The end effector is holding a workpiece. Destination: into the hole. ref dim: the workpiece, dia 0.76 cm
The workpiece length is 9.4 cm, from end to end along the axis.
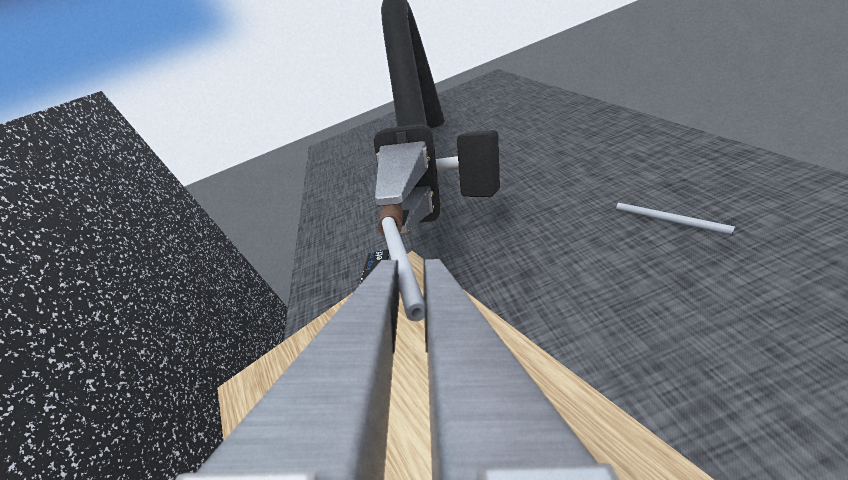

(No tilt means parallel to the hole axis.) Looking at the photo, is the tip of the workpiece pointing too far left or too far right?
It's pointing too far left.
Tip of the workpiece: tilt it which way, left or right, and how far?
9° to the right
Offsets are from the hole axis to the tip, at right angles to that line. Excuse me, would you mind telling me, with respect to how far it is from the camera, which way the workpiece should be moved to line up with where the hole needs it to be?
Farther from the camera
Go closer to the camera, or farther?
Farther.
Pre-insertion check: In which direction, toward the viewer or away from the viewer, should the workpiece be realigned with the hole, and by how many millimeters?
Away from the viewer, 4.1 mm
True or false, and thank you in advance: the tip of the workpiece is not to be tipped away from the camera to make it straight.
True
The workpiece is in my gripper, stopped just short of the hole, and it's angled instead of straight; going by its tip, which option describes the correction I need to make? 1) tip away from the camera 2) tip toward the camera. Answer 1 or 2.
2
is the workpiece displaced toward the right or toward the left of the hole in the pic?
toward the left
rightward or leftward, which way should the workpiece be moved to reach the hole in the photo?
rightward
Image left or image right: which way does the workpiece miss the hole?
Image left
